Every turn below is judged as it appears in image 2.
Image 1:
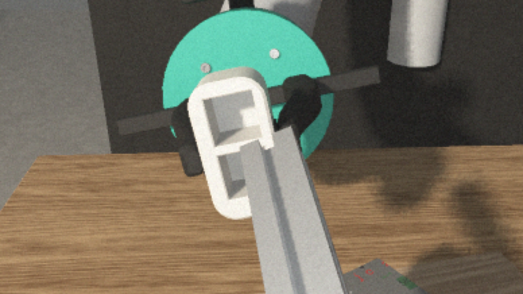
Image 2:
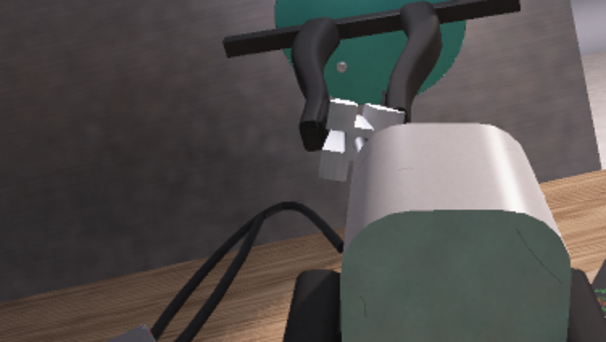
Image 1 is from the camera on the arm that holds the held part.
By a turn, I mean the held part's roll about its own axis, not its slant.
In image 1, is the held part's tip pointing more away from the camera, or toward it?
Away
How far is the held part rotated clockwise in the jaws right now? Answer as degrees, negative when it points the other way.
18
